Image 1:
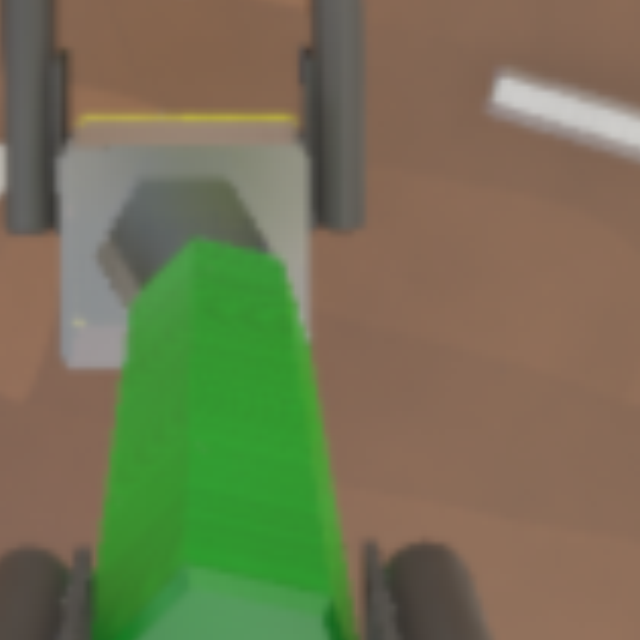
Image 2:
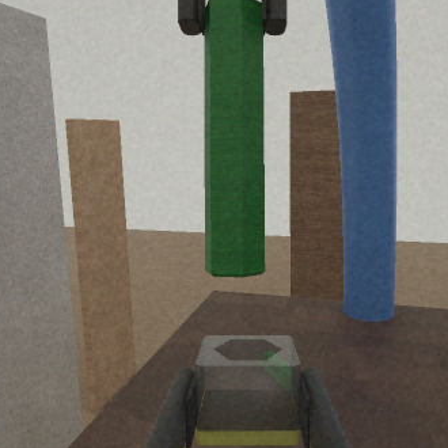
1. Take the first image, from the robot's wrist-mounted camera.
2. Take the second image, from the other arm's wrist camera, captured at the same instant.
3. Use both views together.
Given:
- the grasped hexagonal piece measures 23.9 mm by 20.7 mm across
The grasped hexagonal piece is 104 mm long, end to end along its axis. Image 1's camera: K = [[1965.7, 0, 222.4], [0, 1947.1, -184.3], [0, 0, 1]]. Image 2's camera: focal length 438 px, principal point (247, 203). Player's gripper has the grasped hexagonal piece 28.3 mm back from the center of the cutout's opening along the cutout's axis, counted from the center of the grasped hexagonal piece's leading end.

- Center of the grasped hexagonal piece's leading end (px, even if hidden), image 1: (219, 320)
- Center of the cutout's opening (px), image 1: (184, 256)
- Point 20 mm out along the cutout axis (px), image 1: (181, 289)
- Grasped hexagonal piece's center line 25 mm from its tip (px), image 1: (221, 382)
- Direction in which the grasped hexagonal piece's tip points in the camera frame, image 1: [-0.01, -0.04, 1.00]
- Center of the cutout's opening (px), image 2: (247, 349)
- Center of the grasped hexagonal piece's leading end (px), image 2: (234, 273)
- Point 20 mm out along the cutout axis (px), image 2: (247, 296)
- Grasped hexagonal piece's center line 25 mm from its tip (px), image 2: (234, 208)
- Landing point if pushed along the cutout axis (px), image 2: (234, 347)
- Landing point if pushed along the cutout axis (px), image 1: (219, 270)
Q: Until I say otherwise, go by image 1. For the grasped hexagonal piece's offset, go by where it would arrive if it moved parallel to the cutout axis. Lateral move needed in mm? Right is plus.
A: -5.1 mm
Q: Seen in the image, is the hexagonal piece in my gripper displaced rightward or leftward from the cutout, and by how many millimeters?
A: Rightward, 5.1 mm
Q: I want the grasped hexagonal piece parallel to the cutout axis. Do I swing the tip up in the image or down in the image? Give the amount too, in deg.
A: Down, 2 degrees
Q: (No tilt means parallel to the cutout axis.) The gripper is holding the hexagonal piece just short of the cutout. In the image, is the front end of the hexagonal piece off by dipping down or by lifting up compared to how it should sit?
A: up
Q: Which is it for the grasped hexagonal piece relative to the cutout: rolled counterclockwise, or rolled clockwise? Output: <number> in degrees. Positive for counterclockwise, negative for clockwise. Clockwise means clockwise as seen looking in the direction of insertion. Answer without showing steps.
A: -14
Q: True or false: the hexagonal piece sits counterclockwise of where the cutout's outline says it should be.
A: False.
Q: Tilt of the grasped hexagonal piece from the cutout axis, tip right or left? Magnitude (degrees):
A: 0 degrees
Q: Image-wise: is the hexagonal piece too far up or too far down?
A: Too far down
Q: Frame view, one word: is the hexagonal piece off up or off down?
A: down
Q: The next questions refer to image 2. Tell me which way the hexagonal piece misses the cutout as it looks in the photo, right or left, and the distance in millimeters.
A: Left, 5.1 millimeters
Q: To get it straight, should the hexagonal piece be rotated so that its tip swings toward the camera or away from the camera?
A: Away from the camera
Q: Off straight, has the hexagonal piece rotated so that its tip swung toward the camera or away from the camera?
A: Toward the camera
